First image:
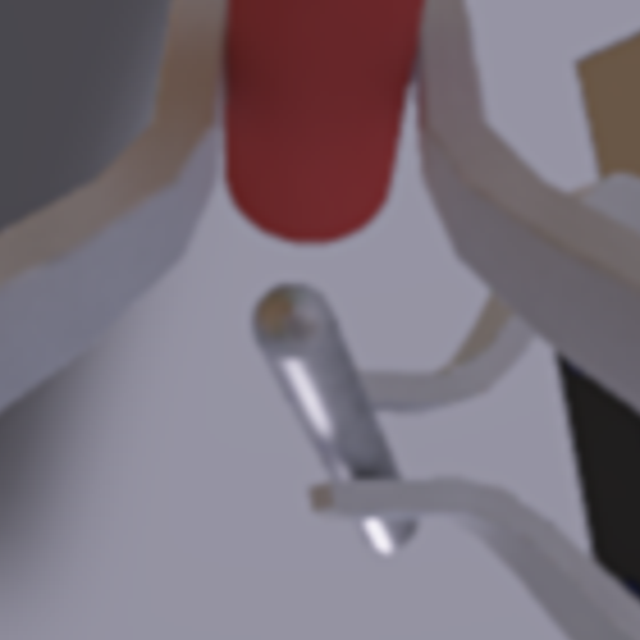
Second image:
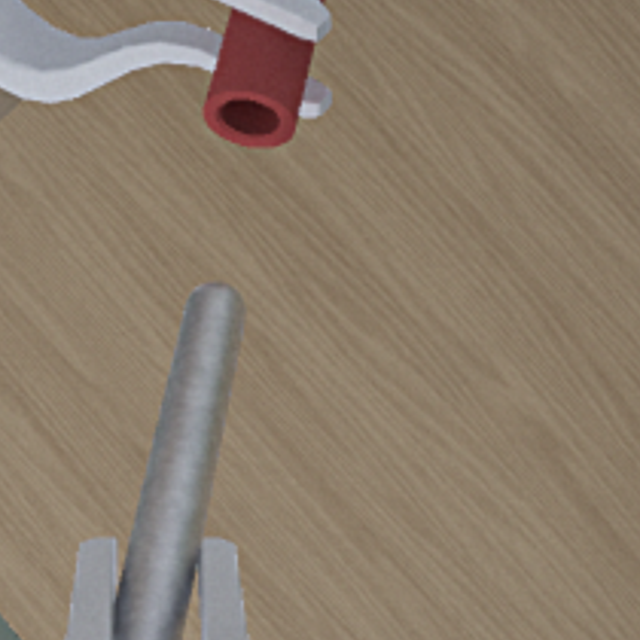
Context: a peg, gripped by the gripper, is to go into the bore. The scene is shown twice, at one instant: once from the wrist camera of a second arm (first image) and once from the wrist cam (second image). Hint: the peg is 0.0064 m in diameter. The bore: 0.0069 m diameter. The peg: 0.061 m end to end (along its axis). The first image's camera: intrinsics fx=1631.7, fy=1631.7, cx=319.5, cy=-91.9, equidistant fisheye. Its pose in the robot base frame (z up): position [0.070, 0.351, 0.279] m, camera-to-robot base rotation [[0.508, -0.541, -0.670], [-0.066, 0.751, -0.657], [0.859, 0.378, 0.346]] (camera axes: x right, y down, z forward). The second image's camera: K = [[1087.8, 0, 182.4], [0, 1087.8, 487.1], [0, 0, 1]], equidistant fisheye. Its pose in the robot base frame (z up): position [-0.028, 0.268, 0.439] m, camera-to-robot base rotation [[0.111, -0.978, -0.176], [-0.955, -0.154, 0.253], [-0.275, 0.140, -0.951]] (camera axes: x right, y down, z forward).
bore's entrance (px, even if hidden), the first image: [308, 171]
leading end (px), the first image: [285, 307]
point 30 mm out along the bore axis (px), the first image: [288, 369]
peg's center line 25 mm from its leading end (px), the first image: [337, 415]
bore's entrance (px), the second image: [249, 120]
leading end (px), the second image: [220, 289]
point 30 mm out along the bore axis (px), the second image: [189, 356]
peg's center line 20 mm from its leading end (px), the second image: [185, 449]
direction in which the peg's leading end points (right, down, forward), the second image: [0.18, -0.85, 0.49]
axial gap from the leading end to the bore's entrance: 21.7 mm
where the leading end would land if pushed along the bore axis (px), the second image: [260, 124]
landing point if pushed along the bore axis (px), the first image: [299, 153]

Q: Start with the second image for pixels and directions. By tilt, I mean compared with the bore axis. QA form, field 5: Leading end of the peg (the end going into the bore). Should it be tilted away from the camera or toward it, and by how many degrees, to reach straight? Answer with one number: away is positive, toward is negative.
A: -13°

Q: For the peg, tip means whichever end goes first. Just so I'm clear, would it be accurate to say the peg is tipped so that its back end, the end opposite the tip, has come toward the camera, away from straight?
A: Yes

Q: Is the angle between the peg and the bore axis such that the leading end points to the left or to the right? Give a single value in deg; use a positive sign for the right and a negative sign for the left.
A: -1

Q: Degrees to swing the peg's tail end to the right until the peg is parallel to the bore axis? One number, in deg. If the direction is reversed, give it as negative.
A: -1

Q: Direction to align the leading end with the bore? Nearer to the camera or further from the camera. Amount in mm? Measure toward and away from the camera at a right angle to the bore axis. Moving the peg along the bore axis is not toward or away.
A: 0.3 mm nearer
